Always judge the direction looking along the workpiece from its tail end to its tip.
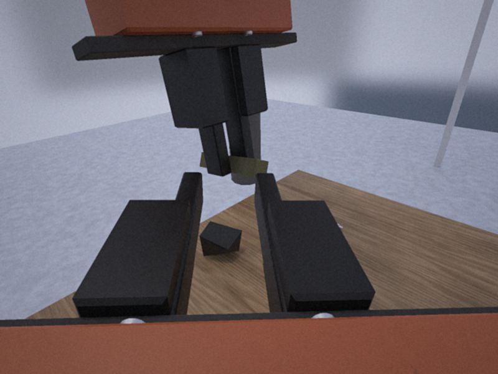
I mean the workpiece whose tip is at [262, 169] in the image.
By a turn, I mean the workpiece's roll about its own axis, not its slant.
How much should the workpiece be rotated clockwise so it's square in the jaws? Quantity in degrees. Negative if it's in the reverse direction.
24
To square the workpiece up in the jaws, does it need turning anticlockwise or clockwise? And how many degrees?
clockwise, 24°
